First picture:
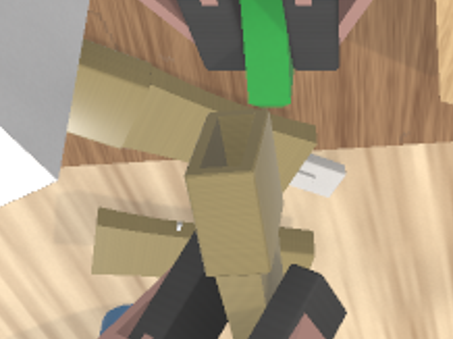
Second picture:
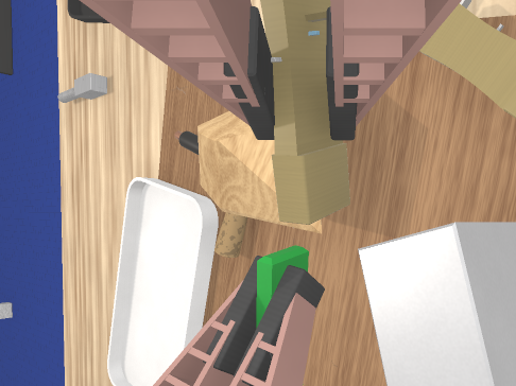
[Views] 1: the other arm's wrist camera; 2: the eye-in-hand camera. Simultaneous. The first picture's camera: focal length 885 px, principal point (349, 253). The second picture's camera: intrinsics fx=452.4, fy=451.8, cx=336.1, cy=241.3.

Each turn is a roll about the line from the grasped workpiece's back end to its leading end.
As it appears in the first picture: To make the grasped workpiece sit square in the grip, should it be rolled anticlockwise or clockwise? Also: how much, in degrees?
31° clockwise
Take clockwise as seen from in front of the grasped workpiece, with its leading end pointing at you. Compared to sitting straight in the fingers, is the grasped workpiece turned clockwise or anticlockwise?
anticlockwise
